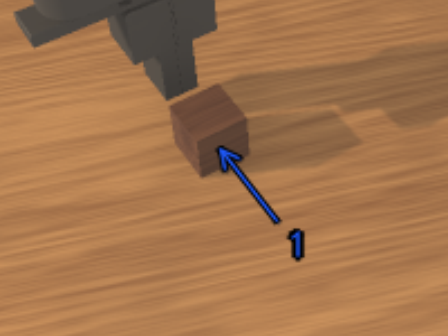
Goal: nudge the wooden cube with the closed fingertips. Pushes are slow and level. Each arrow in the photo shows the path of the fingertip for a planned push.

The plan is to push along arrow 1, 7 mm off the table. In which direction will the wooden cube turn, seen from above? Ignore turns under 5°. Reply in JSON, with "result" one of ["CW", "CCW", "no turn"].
{"result": "no turn"}
